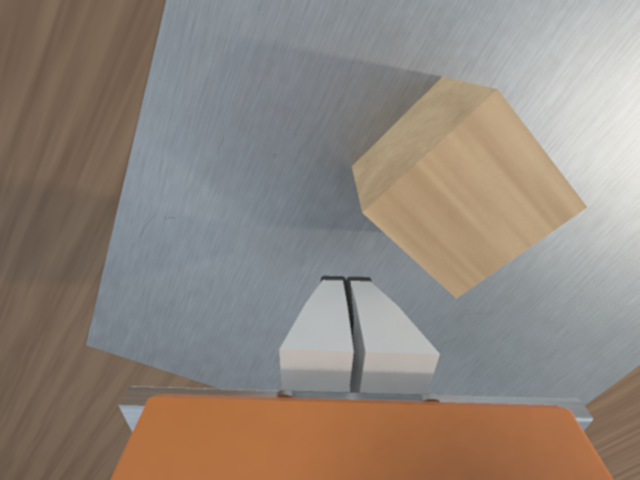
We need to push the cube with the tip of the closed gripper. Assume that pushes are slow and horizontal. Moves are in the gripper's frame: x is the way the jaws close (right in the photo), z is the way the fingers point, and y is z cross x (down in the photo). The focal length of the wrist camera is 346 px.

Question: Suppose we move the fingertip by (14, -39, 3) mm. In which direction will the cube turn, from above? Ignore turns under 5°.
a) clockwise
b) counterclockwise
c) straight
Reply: a

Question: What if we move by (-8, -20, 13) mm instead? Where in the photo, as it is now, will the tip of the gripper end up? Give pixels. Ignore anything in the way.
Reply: (324, 229)

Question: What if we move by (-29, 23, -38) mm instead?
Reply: (254, 424)

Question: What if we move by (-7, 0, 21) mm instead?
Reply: (325, 258)

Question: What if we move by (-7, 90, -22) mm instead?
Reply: (320, 469)
